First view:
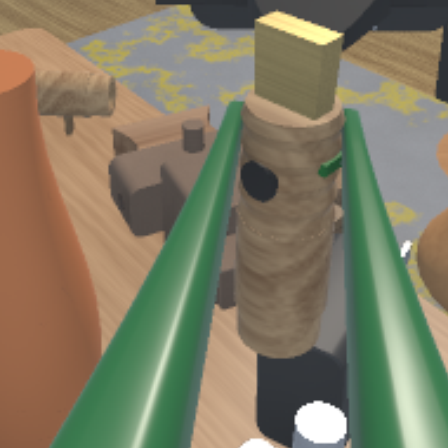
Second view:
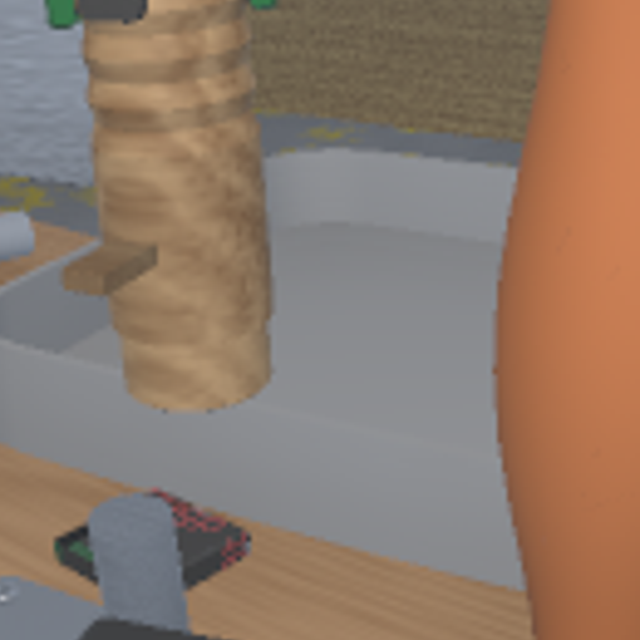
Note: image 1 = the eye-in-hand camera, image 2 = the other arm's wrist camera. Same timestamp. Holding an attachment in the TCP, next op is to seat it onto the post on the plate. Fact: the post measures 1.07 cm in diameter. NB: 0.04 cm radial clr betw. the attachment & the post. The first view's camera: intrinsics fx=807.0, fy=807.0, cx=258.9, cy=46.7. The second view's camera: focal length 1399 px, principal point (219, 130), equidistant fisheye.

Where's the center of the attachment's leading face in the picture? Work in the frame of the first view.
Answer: (278, 327)
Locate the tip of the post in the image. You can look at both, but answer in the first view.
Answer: (321, 422)
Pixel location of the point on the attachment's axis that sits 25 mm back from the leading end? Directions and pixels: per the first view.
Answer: (285, 227)
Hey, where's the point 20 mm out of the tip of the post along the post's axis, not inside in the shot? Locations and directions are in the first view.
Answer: (331, 346)
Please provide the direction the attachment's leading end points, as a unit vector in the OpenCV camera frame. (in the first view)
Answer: [-0.04, 0.90, 0.43]
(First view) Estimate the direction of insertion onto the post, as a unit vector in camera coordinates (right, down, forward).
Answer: [-0.07, 0.93, 0.37]
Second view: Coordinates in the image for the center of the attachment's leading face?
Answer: (198, 379)
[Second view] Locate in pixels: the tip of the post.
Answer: (129, 517)
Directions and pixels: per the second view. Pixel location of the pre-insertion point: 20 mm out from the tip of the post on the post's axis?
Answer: (106, 379)
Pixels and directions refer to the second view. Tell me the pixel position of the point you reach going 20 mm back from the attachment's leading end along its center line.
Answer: (182, 216)
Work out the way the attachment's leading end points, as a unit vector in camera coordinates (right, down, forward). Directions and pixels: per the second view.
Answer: [0.08, 0.96, 0.27]
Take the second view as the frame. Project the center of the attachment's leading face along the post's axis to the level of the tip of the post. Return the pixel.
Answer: (218, 522)
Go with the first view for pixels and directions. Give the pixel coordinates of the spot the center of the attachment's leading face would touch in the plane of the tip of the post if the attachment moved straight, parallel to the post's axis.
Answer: (270, 403)
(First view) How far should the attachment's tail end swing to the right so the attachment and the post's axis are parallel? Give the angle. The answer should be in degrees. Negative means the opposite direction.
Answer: 1
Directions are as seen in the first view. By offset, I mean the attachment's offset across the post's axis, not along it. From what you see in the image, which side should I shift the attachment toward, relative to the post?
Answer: The right
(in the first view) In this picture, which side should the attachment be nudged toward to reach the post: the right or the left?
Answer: It should be nudged toward the right.
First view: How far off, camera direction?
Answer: 2.7 mm too far from the camera.
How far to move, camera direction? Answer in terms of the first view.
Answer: 2.7 mm toward the camera.
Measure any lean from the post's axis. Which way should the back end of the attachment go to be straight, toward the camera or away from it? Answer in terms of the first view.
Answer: Away from the camera, by 4°.
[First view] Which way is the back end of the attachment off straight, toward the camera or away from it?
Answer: Toward the camera, by 4°.
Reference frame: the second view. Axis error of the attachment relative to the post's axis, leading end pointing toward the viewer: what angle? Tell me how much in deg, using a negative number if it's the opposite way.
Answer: 4
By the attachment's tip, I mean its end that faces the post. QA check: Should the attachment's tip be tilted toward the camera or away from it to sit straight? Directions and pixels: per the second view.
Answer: The tip should be tilted 4° away from the camera.
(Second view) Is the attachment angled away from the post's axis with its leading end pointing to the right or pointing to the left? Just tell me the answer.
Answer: left
